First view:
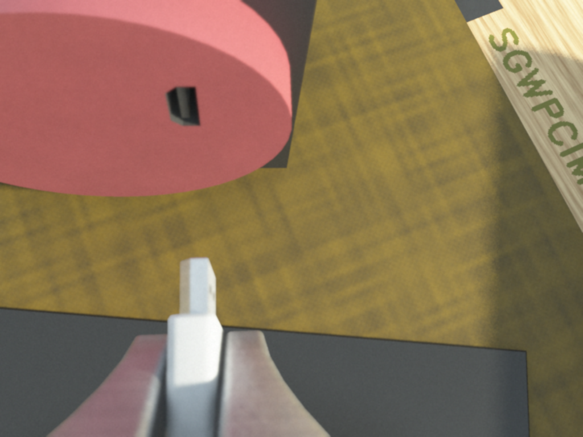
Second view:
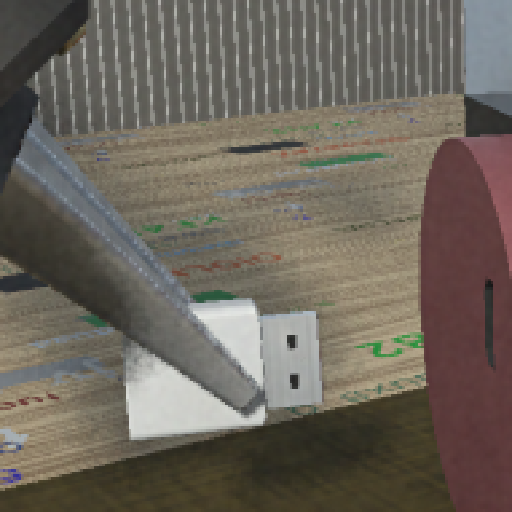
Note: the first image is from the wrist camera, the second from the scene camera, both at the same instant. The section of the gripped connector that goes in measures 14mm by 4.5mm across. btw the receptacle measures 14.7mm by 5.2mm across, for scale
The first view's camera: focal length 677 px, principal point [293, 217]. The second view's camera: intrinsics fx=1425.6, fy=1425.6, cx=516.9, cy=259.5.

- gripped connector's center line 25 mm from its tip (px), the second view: [152, 372]
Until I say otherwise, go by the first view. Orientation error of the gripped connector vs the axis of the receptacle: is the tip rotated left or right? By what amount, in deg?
0°
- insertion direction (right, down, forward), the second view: [0.96, -0.08, 0.27]
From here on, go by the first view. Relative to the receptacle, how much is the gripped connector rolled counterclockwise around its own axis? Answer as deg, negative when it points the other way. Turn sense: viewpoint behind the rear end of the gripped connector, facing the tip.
+3
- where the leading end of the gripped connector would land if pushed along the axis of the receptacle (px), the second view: [493, 338]
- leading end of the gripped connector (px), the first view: [198, 267]
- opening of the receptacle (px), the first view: [183, 107]
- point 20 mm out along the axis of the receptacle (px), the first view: [181, 217]
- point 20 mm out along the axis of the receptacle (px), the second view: [366, 334]
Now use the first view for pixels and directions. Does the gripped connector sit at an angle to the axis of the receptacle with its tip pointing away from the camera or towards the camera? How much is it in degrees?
towards, 1°
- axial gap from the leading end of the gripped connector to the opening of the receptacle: 27.9 mm
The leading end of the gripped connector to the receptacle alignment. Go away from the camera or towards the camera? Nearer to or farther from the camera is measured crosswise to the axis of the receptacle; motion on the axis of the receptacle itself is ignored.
towards
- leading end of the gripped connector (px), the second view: [318, 355]
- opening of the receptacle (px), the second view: [489, 322]
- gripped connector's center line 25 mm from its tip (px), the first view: [197, 428]
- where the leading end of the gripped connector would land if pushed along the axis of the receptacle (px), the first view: [198, 112]
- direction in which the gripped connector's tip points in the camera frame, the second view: [0.96, -0.09, 0.27]
